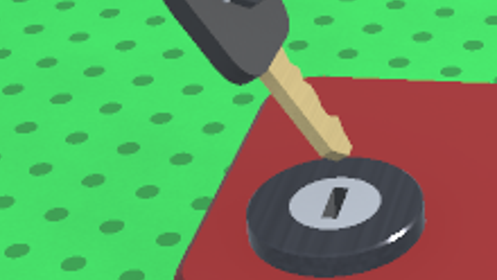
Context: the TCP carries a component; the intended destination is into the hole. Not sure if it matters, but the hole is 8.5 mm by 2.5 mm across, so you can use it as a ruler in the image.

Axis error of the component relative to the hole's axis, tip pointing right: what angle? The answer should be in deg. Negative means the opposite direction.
31.3
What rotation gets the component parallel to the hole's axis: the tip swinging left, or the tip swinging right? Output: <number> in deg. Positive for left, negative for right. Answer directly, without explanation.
31.3
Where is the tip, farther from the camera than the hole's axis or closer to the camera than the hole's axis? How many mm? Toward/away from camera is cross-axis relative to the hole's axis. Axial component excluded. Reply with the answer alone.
farther, 3.0 mm
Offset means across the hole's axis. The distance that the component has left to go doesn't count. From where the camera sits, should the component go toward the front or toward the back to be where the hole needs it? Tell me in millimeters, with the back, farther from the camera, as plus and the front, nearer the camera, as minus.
-3.0 mm
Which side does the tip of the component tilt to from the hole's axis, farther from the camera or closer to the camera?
closer
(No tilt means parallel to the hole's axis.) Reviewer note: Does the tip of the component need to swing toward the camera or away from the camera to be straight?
The tip needs to swing 11.1° away from the camera.
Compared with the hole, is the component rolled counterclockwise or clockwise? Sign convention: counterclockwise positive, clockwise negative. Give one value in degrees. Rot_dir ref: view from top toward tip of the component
-1.6
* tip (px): (344, 154)
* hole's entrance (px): (335, 203)
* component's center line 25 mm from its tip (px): (248, 30)
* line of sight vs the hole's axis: 56.7°
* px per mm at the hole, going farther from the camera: 3.6
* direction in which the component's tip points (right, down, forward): [0.56, 0.79, 0.25]
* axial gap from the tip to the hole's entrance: 6.8 mm
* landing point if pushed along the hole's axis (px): (347, 190)
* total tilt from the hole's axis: 33.0°
